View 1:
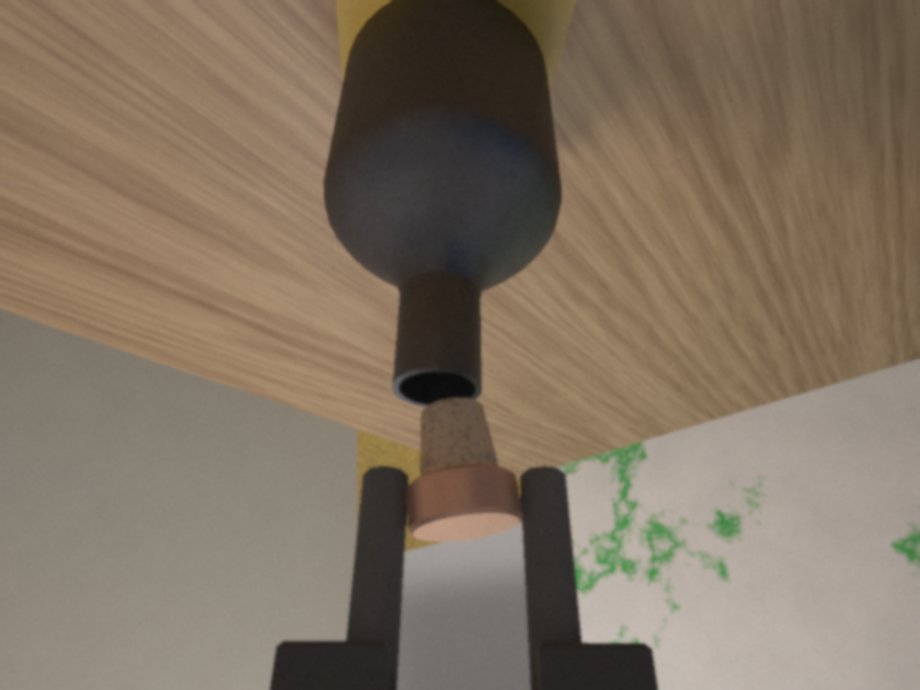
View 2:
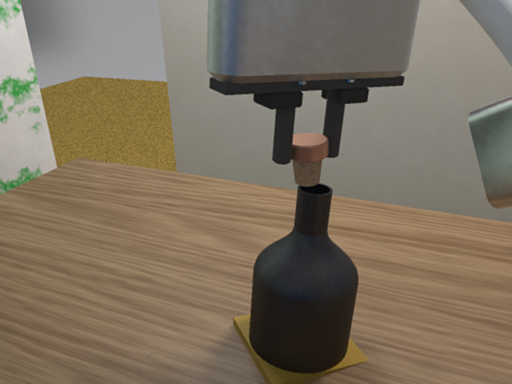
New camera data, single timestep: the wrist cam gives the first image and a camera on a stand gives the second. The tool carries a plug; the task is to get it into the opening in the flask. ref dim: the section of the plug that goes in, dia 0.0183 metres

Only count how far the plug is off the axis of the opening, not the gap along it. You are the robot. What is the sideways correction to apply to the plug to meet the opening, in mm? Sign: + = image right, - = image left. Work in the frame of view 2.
+5.5 mm
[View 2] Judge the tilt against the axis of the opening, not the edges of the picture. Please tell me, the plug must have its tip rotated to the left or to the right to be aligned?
To the left.
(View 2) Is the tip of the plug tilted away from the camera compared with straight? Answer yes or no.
yes
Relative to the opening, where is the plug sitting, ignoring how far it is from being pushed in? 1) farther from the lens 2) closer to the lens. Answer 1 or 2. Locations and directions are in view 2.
1
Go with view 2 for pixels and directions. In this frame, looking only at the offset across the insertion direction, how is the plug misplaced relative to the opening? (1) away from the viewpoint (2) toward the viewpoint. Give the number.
1
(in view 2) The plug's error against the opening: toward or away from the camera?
Away
